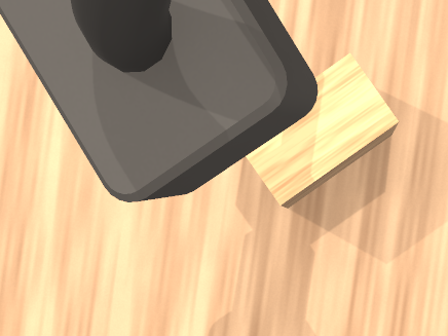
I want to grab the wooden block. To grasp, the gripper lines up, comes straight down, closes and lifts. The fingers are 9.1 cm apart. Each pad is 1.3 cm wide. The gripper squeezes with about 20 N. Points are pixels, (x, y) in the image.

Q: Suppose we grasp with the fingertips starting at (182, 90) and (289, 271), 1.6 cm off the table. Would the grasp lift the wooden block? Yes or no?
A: No
